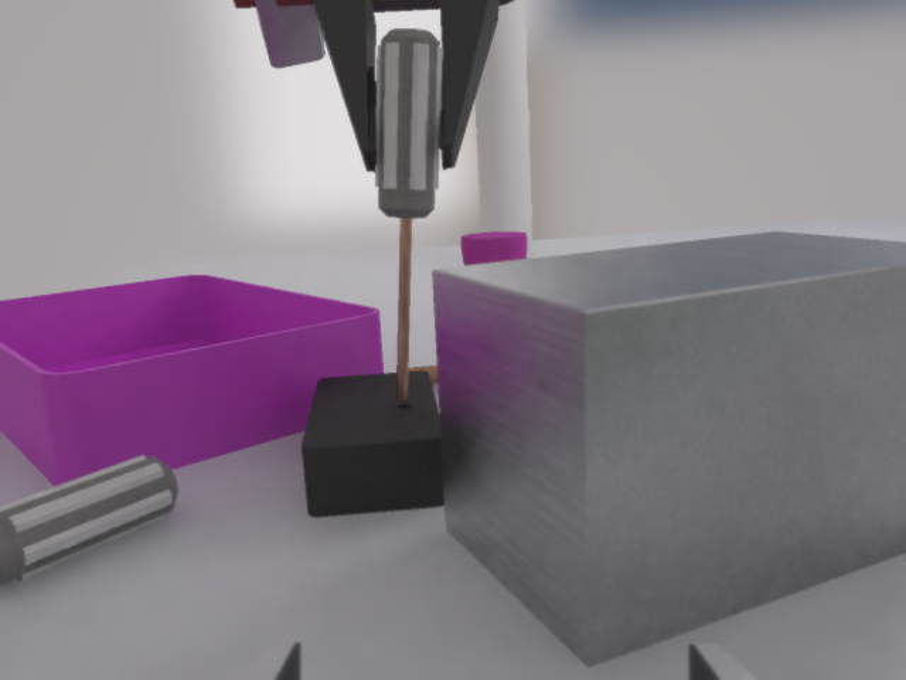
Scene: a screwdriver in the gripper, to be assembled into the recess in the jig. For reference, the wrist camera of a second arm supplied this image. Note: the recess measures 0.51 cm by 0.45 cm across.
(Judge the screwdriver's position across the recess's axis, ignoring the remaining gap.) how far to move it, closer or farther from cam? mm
closer, 4.0 mm

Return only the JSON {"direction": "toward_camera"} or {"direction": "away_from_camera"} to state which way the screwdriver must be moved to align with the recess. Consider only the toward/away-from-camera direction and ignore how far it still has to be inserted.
{"direction": "toward_camera"}

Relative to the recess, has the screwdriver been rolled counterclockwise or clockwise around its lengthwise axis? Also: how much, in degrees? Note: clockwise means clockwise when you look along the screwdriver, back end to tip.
Hard to tell from this view: probably between 31.0° clockwise and 24.0° counterclockwise. I'd look again from closer, or from another side.

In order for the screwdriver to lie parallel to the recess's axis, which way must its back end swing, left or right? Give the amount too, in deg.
left, 4.8°
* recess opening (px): x=404, y=406
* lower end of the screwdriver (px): x=401, y=400
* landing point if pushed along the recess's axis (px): x=402, y=403
